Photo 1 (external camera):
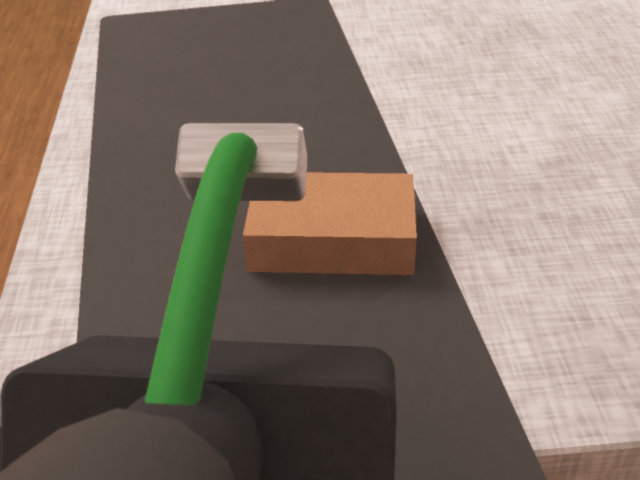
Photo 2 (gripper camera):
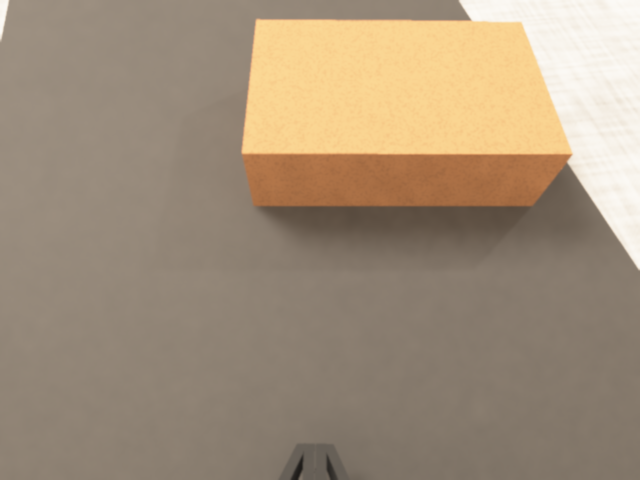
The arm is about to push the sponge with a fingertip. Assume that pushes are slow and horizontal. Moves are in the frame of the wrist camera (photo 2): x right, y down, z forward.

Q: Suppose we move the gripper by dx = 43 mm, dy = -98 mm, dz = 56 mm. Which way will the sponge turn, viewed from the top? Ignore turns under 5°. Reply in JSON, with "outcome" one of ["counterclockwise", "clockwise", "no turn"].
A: {"outcome": "counterclockwise"}

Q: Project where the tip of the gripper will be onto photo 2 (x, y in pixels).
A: [437, 97]

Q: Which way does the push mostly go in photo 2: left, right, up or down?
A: up

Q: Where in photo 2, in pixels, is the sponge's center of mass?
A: [391, 111]

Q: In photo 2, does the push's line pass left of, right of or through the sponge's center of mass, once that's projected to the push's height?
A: Right of it
